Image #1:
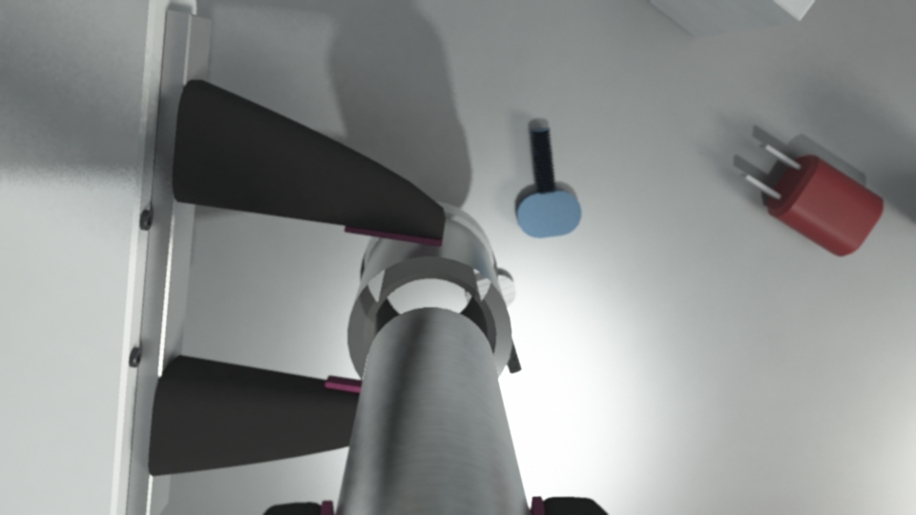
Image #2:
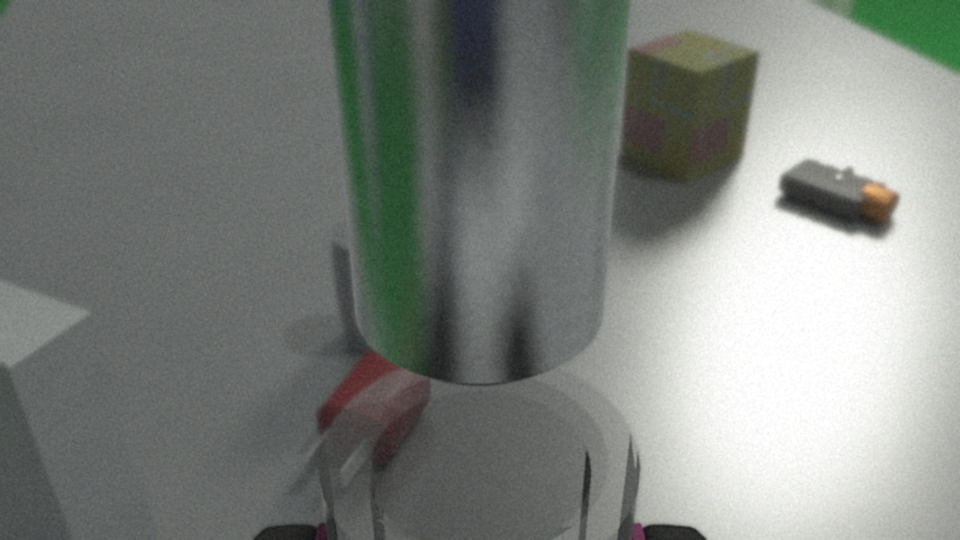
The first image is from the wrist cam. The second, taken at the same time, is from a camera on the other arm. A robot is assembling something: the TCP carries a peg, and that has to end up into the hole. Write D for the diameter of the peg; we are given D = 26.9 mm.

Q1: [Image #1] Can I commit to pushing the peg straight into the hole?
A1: Yes. It's lined up and straight, so push it straight in.
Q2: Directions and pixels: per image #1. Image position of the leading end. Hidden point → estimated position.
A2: (430, 365)
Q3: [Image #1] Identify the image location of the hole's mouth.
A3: (430, 337)
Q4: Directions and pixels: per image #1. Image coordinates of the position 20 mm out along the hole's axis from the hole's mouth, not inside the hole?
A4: (430, 365)
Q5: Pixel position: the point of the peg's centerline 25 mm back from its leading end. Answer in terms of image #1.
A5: (431, 410)
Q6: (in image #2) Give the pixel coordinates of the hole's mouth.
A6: (479, 452)
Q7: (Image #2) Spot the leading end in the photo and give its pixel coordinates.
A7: (479, 318)
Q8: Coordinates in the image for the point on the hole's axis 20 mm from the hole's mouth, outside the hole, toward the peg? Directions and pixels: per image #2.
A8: (479, 319)
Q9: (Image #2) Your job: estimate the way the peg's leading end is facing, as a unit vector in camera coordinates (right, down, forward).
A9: [0.00, 0.84, 0.54]
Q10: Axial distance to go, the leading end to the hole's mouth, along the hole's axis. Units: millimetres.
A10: 20 mm
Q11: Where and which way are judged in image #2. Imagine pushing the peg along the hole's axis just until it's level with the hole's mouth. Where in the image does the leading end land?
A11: (479, 452)
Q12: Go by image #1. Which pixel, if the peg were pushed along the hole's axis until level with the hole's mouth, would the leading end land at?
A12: (430, 337)
